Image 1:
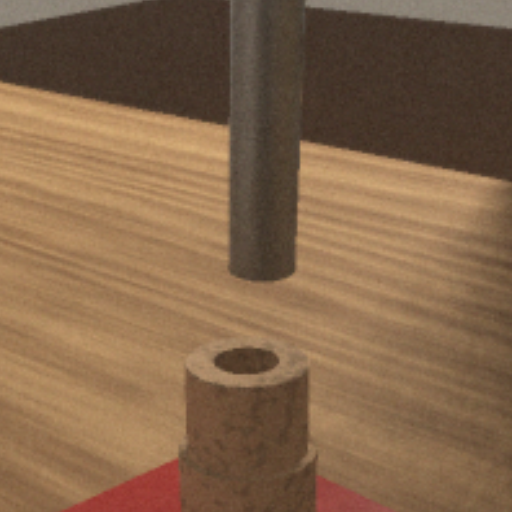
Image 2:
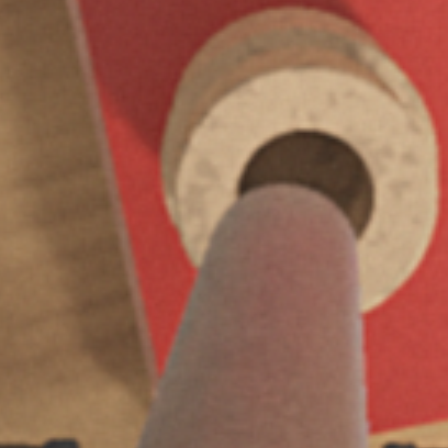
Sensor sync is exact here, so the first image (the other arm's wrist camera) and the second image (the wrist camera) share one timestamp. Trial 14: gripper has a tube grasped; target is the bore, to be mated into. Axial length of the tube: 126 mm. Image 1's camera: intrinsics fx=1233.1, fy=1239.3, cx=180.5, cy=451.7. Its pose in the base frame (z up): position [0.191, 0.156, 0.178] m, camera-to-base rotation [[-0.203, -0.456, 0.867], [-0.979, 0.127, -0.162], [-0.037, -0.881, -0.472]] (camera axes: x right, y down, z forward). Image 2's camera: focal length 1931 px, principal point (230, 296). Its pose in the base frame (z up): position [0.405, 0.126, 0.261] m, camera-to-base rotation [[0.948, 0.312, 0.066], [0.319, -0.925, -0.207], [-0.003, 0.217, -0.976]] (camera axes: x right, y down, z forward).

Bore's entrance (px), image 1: (246, 360)
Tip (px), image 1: (261, 268)
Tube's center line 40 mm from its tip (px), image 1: (266, 65)
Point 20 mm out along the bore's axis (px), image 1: (245, 269)
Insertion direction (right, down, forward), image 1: [0.04, 0.88, 0.47]
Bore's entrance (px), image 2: (305, 197)
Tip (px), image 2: (282, 259)
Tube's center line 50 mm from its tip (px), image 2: (260, 413)
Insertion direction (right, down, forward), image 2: [0.00, -0.22, 0.98]
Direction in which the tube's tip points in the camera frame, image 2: [0.06, -0.22, 0.97]
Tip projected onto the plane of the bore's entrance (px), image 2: (277, 218)
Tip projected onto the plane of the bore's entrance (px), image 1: (262, 362)

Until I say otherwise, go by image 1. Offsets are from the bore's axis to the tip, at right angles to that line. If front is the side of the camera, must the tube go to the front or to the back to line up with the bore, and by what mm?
To the back, 1.1 mm.

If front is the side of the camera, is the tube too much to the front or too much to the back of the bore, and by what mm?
Too much to the front, 1.1 mm.

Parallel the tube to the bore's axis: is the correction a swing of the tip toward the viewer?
Yes

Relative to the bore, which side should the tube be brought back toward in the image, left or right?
Left

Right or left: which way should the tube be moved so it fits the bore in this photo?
left

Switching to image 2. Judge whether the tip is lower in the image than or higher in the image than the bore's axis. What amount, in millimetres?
Lower, 2.1 mm

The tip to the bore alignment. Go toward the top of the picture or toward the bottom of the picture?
Up
